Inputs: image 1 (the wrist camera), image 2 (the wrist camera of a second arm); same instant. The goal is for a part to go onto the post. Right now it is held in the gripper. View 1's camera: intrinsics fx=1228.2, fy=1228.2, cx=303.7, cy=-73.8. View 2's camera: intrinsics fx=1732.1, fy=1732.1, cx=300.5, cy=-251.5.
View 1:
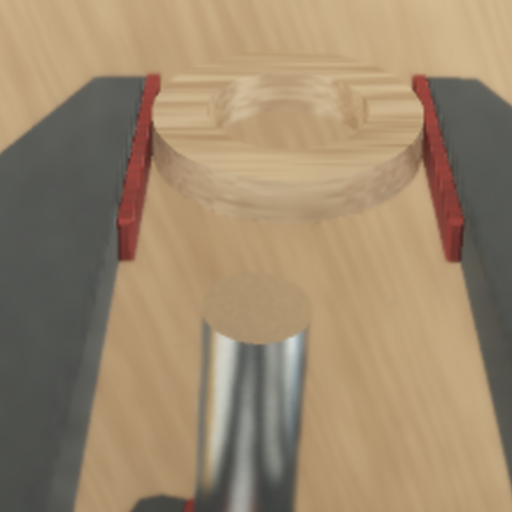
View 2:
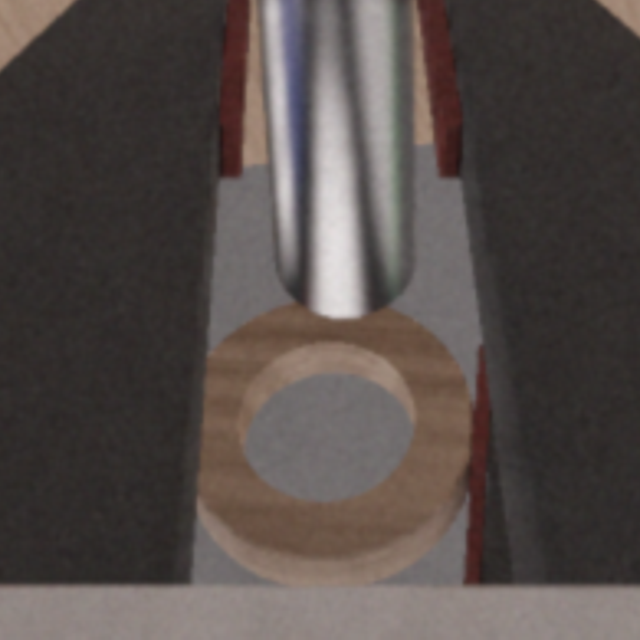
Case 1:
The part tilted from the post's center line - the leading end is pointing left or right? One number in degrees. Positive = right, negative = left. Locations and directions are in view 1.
+3
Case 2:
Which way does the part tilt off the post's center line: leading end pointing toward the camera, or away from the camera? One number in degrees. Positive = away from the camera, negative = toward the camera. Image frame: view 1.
-1
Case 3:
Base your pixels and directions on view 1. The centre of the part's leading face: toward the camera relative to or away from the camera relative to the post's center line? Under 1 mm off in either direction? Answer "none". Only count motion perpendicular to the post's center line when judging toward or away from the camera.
Toward
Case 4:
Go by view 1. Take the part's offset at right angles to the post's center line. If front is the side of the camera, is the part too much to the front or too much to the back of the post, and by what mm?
Too much to the front, 1.9 mm.
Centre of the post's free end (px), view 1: (257, 306)
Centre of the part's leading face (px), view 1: (287, 150)
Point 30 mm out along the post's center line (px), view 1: (271, 60)
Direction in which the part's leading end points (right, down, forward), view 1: [-0.02, 0.94, 0.34]
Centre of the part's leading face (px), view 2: (326, 418)
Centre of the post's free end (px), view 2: (345, 257)
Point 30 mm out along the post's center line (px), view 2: (353, 458)
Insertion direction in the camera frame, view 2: [-0.04, -0.82, -0.57]
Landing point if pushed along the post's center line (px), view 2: (318, 274)
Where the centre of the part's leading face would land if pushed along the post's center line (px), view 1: (276, 319)
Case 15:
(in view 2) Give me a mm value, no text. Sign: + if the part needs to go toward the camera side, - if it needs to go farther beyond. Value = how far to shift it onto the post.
-1.6
